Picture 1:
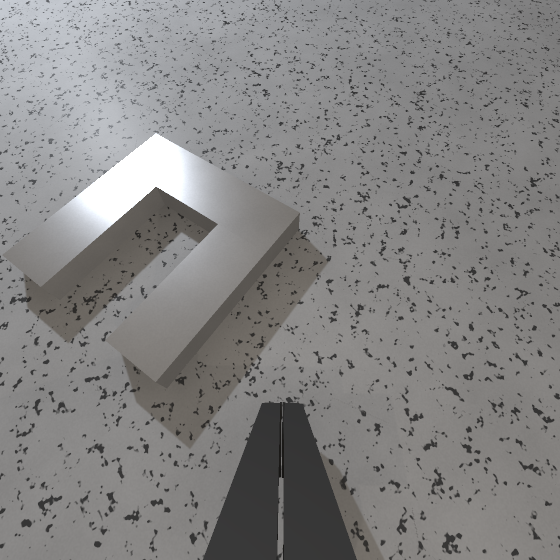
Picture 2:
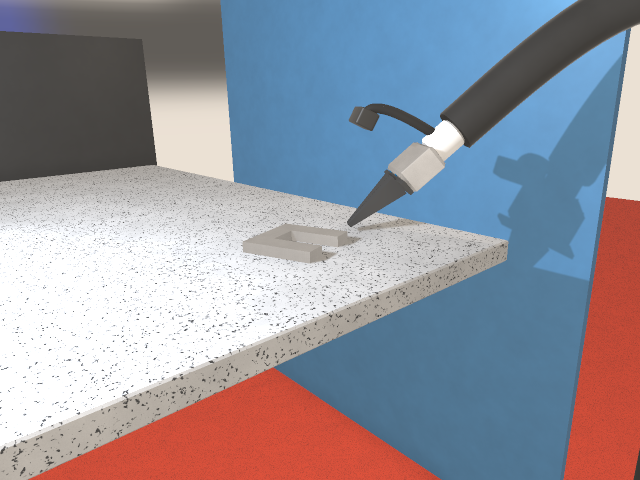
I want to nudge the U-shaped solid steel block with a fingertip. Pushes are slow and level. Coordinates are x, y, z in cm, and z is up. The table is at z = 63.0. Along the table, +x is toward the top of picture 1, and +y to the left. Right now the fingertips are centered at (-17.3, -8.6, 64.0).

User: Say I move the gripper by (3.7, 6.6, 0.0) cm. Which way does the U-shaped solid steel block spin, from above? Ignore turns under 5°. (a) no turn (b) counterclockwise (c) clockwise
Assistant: c
